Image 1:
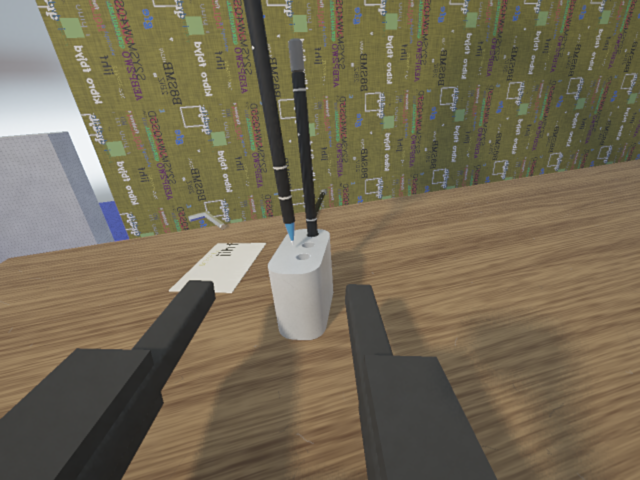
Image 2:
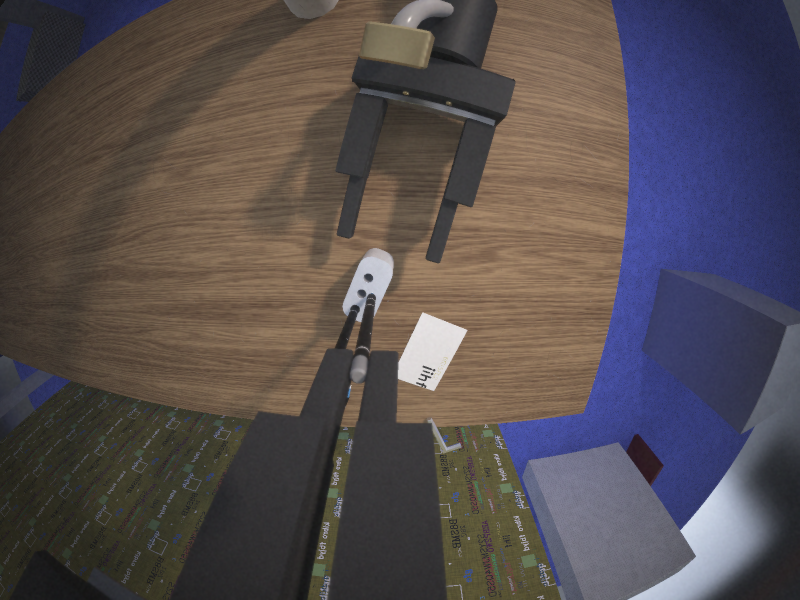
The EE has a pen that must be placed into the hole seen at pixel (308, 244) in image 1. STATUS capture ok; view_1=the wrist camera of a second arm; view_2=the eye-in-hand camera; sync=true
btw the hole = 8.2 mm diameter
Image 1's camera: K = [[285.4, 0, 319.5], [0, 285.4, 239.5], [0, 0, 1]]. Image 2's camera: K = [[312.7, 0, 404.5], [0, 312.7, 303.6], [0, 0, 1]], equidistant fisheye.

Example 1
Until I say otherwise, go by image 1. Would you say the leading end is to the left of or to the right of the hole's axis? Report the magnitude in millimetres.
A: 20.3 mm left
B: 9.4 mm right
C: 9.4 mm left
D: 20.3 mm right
C

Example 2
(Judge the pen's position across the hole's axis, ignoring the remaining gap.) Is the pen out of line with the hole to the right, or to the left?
left

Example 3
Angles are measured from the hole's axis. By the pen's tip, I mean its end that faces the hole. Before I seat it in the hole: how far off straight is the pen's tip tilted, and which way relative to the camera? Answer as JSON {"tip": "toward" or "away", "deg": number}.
{"tip": "away", "deg": 4.1}

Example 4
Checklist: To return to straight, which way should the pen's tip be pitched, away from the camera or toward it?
The tip should be pitched 4.1° toward the camera.

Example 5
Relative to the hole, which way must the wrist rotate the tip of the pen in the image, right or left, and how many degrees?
Left, 2.0 degrees

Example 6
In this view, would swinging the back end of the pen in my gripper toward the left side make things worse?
Yes

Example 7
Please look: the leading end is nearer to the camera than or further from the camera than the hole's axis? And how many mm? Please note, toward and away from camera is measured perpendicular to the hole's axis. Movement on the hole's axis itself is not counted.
3.0 mm nearer
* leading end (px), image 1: (293, 245)
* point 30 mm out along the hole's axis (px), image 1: (303, 199)
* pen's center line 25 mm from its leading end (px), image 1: (287, 209)
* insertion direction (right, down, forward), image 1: [0.07, 0.90, 0.43]
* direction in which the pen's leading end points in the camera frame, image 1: [0.10, 0.87, 0.49]
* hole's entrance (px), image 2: (361, 294)
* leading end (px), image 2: (372, 292)
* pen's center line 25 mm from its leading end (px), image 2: (371, 300)
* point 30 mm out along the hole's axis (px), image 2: (357, 305)
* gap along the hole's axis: 1.8 mm
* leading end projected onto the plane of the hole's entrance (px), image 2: (372, 292)
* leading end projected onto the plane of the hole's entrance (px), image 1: (293, 248)
